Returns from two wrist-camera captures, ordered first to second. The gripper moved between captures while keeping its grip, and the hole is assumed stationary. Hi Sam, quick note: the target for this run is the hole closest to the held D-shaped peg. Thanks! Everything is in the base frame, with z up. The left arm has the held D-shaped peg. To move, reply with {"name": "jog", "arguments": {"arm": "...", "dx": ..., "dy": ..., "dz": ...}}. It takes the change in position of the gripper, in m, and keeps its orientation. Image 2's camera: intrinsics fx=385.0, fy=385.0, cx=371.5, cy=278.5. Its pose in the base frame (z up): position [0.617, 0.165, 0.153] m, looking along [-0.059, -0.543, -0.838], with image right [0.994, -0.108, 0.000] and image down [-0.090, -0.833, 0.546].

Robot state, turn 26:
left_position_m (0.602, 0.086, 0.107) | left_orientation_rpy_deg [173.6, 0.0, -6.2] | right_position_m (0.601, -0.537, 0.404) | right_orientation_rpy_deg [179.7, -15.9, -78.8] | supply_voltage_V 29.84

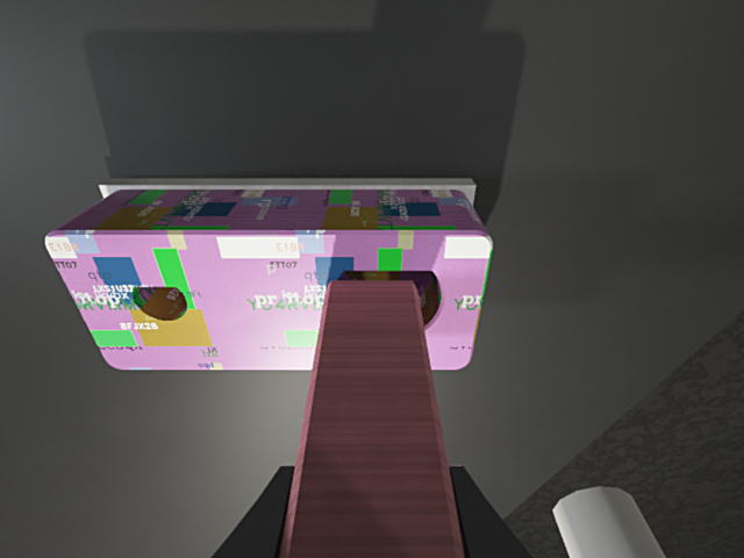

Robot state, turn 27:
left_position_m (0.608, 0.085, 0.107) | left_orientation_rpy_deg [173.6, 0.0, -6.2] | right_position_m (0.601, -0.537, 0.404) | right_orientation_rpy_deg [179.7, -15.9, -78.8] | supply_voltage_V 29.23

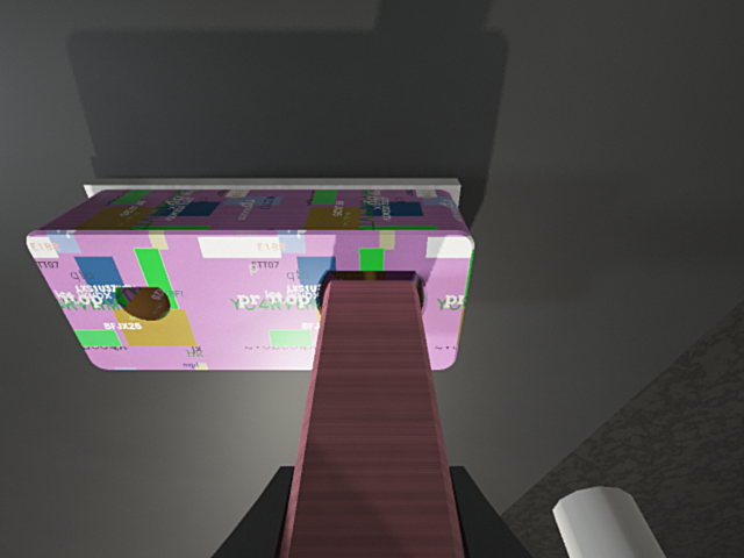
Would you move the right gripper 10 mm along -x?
{"name": "jog", "arguments": {"arm": "right", "dx": -0.010, "dy": 0.000, "dz": 0.000}}

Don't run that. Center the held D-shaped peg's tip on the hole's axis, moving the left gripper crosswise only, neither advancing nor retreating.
{"name": "jog", "arguments": {"arm": "left", "dx": 0.000, "dy": 0.000, "dz": 0.000}}
